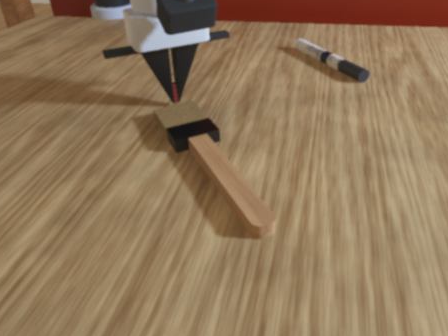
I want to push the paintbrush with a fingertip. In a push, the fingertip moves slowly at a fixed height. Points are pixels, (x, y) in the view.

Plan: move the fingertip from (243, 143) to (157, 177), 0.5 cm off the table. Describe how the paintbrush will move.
It slides, and turns clockwise by about 40° (seen from above).
